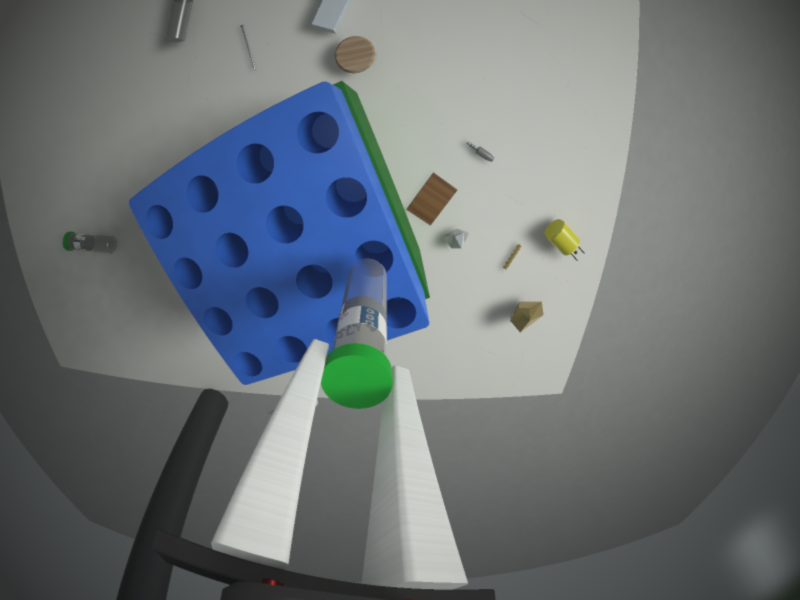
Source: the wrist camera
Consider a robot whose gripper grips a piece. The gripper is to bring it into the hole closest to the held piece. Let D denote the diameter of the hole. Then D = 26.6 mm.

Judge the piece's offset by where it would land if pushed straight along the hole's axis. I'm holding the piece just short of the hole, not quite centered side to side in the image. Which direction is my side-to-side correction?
Rightward.
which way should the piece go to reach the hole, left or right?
right
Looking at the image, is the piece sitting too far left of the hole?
Yes
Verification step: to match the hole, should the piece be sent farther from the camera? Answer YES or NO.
NO
